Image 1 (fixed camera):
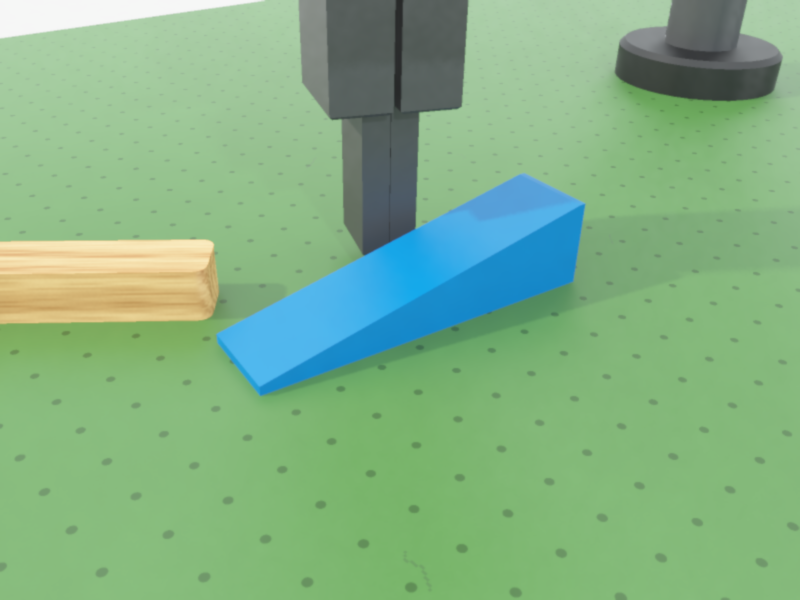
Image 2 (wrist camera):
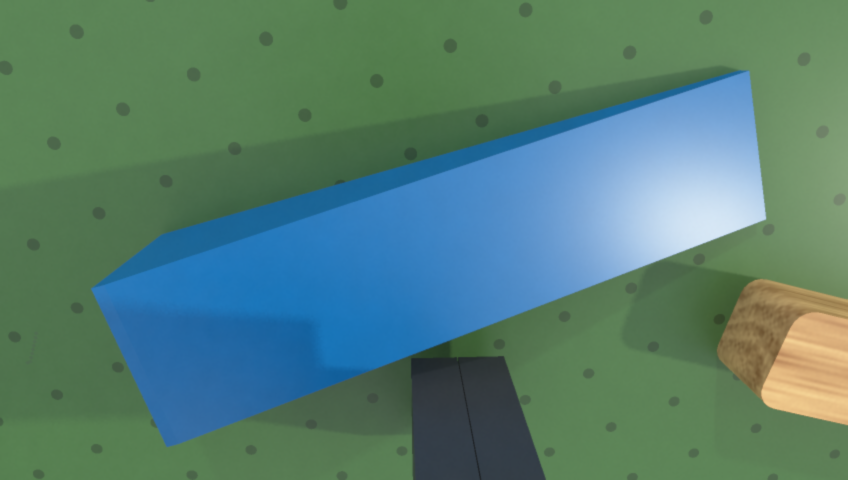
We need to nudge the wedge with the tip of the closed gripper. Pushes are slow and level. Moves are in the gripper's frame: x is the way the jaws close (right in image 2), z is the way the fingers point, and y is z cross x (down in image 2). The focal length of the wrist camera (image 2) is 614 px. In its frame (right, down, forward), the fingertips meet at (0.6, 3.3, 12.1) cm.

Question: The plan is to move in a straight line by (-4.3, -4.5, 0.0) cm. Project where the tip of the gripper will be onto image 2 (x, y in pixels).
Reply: (209, 190)

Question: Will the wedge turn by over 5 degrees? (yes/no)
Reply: yes

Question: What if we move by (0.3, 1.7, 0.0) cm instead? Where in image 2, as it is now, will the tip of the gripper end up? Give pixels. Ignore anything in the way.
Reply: (472, 479)

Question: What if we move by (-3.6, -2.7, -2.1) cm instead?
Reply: (230, 335)
